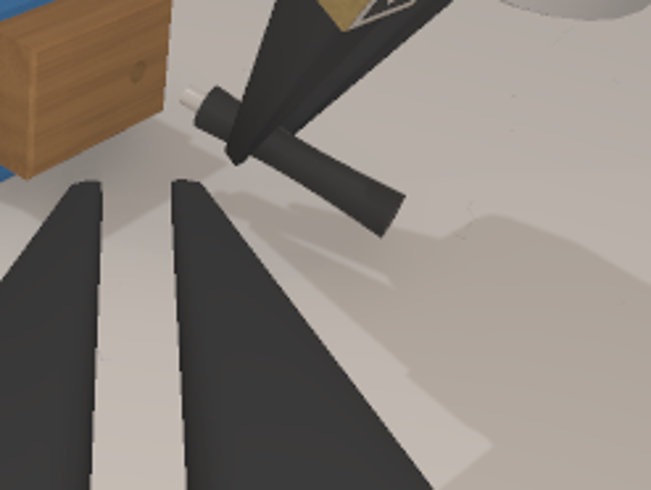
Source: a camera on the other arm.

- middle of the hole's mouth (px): [138, 72]
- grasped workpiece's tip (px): [185, 93]
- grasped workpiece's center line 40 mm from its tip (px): [359, 196]
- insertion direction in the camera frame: [-0.76, -0.32, 0.57]
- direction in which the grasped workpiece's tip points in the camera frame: [-0.83, -0.46, 0.31]
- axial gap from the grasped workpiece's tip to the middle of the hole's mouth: 12 mm
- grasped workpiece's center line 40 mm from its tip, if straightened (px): [352, 175]
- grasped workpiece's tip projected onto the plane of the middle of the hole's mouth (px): [141, 72]
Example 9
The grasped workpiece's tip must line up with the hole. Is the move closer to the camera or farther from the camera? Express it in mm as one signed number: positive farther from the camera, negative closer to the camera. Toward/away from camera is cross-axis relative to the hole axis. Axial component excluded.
-1
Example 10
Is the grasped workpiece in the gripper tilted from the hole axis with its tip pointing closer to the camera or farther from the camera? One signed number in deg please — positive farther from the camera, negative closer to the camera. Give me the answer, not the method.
-17
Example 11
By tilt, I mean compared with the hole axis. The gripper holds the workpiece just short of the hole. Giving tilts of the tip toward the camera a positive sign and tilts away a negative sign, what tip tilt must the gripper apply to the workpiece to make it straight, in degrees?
-17°
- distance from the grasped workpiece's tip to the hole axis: 1 mm
